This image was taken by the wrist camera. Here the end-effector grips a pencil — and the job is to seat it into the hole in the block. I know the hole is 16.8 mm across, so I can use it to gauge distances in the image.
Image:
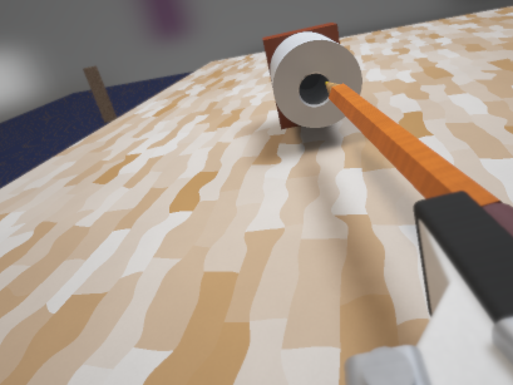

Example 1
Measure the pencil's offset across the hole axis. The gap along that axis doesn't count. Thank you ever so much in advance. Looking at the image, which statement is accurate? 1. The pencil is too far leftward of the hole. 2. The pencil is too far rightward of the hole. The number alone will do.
2
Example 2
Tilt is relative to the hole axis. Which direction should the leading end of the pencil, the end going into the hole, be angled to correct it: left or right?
right
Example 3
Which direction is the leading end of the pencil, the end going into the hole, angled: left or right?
left
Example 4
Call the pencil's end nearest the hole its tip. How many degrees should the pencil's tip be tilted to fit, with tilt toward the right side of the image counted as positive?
3.1°
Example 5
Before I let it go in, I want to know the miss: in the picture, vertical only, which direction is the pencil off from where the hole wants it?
Up
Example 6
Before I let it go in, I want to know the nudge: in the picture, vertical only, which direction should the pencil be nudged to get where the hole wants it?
Down
